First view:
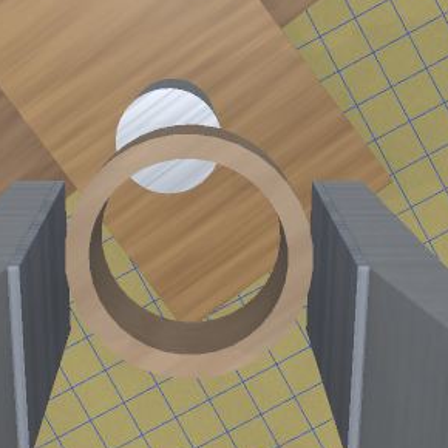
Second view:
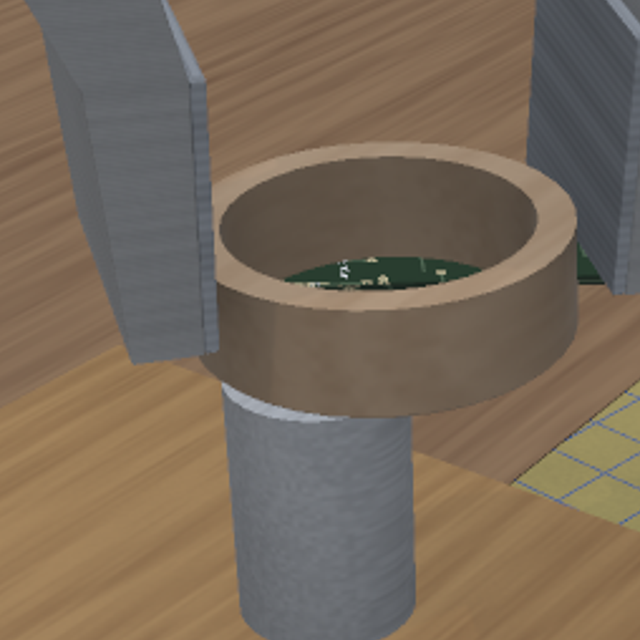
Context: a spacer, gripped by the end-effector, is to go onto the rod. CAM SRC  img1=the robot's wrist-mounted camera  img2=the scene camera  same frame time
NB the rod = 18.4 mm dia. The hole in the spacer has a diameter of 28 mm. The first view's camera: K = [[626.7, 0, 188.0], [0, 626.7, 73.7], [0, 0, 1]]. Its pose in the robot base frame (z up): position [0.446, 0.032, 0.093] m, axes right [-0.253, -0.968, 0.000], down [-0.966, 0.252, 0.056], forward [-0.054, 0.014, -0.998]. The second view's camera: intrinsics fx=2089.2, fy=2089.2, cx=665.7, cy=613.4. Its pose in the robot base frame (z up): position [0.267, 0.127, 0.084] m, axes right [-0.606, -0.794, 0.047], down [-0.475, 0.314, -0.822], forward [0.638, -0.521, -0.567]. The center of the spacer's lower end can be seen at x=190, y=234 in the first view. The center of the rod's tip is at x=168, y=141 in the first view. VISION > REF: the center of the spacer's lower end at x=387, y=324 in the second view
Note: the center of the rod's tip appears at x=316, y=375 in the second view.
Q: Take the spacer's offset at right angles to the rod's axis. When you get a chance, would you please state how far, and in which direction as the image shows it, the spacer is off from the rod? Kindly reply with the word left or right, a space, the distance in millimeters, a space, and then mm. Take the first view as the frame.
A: right 4 mm
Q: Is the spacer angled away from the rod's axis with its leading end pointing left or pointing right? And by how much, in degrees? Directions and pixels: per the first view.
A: 2 degrees right
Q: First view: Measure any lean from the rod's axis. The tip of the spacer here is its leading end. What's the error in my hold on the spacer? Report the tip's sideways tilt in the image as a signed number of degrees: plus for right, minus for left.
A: 2°
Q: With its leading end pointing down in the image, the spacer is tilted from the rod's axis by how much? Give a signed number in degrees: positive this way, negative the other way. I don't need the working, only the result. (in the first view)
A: 0
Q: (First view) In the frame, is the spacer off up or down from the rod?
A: down
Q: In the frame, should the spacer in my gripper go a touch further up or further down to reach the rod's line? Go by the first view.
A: up
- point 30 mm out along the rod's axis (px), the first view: x=161, y=180
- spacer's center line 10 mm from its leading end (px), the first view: x=188, y=257
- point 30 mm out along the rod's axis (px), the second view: x=300, y=80
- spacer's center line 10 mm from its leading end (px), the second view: x=379, y=222
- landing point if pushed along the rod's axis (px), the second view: x=390, y=431
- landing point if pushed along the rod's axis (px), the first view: x=190, y=214
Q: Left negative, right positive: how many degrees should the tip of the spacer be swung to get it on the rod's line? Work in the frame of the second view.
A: -2°
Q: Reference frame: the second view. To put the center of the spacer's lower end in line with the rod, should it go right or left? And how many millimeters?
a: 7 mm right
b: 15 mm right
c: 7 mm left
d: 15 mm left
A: c
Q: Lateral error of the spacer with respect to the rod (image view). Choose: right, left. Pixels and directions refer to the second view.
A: Right
